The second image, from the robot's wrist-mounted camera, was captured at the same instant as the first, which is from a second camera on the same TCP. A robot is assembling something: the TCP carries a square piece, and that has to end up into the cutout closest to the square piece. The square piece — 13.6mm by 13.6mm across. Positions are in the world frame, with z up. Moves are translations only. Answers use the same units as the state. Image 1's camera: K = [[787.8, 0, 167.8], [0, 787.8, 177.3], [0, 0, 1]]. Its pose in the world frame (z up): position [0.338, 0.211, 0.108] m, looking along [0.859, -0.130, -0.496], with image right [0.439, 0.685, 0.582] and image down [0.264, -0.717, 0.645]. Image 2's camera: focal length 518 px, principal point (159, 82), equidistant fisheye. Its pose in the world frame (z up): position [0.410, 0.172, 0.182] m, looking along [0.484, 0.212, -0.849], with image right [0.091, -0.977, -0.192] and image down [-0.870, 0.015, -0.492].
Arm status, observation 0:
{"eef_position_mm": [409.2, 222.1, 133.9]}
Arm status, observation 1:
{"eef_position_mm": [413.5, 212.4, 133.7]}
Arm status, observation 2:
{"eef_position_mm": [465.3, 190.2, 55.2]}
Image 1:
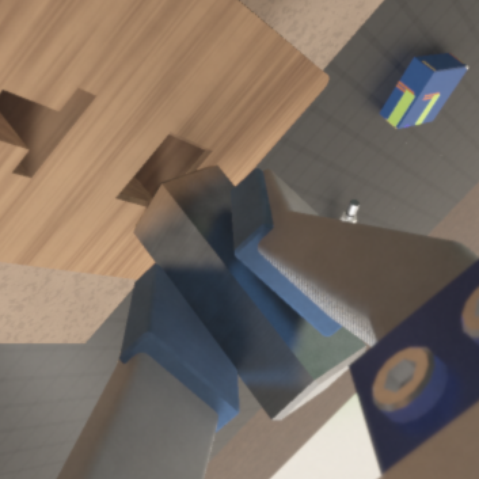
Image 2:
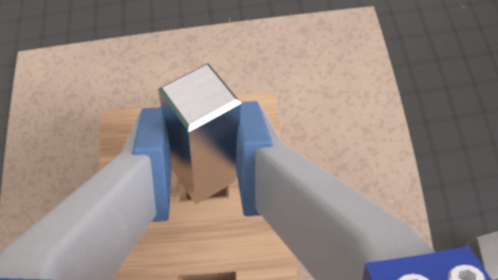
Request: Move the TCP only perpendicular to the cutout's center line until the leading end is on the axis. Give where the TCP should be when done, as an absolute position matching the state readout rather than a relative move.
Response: [467.1, 191.6, 55.2]
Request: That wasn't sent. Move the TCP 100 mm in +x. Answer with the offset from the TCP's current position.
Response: [100.0, 0.0, 0.0]
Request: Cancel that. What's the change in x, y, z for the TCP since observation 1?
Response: [51.8, -22.2, -78.5]
